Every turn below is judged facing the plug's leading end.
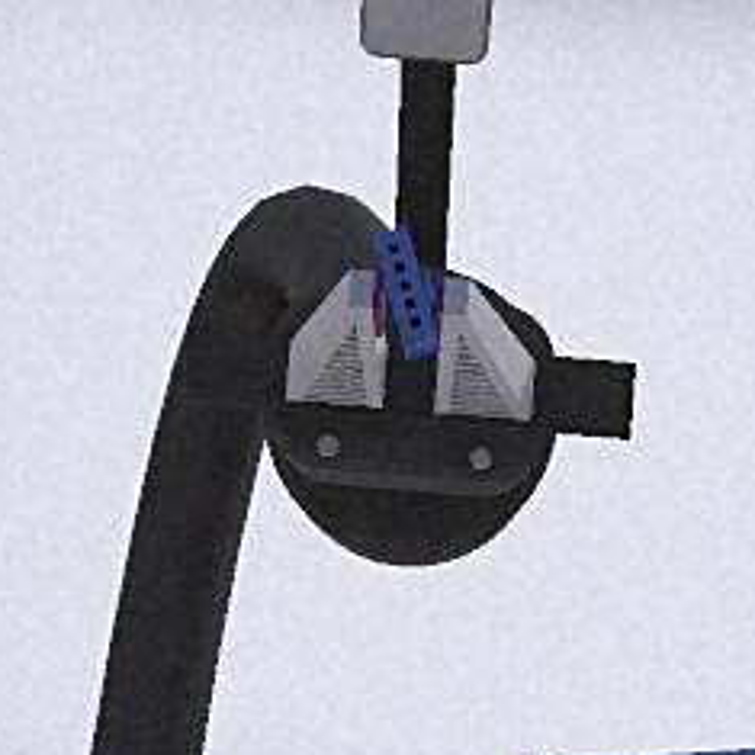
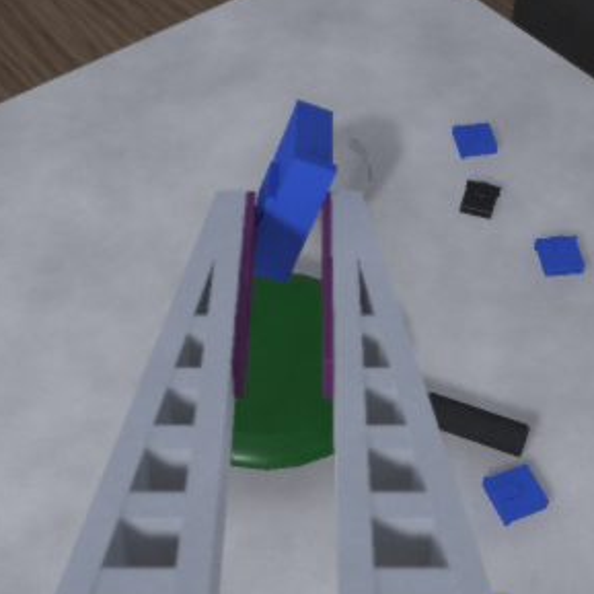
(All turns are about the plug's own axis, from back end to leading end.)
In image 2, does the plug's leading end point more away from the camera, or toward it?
Away

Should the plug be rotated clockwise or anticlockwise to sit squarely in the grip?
Clockwise
